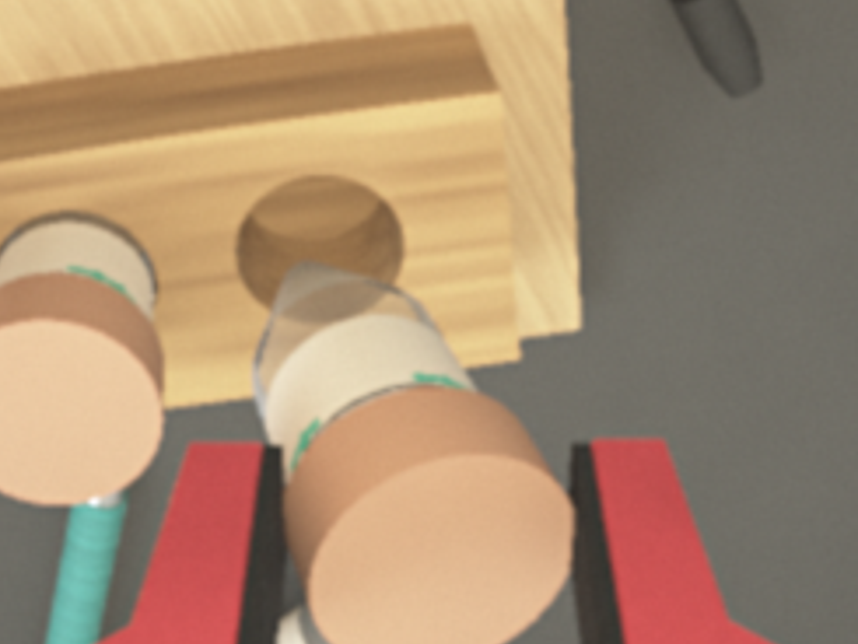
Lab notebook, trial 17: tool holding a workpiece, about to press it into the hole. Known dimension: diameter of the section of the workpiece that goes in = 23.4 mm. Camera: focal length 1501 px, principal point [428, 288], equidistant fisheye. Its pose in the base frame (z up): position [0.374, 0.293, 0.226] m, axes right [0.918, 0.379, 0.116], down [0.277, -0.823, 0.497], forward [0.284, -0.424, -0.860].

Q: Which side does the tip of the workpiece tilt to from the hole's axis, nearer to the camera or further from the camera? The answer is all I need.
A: nearer
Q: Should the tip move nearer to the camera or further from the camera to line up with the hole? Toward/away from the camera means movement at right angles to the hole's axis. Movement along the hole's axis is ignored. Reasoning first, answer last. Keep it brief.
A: Tip at [305, 280], hole at [320, 251]
Gap along the axis ≈ 17.1 mm
Pushed straight in, it lands at [300, 220]
Its miss has a component of 32.8 px nearer to the camera
Scale that way ≈ 6.22 px/mm
Offset = 32.8 / 6.22 = 5.3 mm
Answer: further
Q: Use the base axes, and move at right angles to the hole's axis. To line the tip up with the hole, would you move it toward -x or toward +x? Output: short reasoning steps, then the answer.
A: Move to the right ≈ 2.4 mm, along [0.90, 0.43, 0.00]
Move further from the camera ≈ 5.3 mm, along [0.43, -0.90, 0.00]
x: 2.4 × 0.9 + 5.3 × 0.43 = 4.4 mm
Answer: +x
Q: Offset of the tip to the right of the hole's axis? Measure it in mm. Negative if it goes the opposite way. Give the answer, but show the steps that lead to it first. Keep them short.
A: Tip at [305, 280], hole at [320, 251]
Gap along the axis ≈ 17.1 mm
Pushed straight in, it lands at [300, 220]
Its miss has a component of 16.8 px to the left
Scale that way ≈ 7.04 px/mm
Offset = 16.8 / 7.04 = 2.4 mm
Answer: -2.4
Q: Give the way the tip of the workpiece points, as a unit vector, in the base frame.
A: [-0.18, -0.06, -0.98]
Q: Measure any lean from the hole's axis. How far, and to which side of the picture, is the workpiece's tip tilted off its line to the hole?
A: 11° to the left
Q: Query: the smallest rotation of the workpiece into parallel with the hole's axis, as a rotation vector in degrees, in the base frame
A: [3, -10, 0]
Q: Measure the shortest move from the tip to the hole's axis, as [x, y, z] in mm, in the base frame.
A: [4.4, -3.7, 0.0]
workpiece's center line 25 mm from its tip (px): [355, 383]
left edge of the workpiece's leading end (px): [284, 284]
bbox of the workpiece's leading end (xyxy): [284, 260, 327, 299]
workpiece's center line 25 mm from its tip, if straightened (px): [315, 385]
